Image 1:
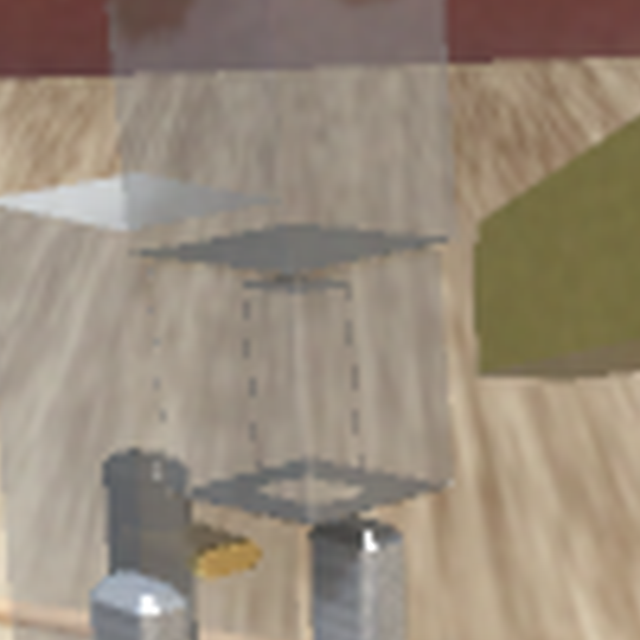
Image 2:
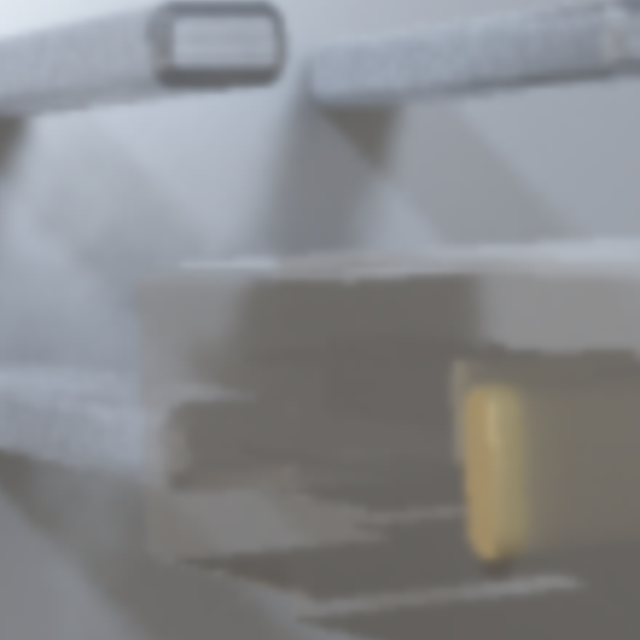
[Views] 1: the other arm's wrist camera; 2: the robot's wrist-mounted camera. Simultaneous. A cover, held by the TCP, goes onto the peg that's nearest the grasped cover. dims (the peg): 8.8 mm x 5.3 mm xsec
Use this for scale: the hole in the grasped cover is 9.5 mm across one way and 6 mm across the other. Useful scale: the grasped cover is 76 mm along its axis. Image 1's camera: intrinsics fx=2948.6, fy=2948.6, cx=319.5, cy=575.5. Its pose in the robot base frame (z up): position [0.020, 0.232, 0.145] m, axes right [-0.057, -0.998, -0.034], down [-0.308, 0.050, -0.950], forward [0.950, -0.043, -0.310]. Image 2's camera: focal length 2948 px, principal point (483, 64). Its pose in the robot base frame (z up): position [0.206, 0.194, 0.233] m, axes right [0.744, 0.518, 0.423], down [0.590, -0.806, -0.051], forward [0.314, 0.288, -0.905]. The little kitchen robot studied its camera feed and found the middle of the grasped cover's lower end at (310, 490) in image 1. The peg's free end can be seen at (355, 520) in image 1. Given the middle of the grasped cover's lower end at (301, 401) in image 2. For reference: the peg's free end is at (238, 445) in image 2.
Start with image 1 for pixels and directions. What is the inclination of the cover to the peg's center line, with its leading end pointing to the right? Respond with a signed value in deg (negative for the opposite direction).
2

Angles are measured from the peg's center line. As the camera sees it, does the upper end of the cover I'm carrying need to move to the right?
Yes

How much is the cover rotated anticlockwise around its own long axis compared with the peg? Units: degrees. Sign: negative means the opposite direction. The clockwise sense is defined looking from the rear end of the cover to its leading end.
0

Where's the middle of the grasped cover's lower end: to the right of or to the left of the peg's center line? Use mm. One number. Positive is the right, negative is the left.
-3.8

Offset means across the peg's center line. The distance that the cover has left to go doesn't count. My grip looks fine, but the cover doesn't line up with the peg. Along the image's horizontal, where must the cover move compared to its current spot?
To the right of it.

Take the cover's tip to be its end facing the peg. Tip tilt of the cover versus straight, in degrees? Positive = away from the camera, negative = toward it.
-3°

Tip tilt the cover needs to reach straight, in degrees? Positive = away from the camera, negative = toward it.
+3°
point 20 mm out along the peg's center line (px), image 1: (348, 293)
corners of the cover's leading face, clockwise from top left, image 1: (162, 494), (308, 456), (461, 485), (311, 528)
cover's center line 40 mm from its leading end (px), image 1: (274, 20)
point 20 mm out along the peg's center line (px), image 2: (371, 470)
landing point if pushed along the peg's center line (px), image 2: (284, 398)
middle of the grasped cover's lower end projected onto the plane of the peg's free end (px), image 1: (311, 520)
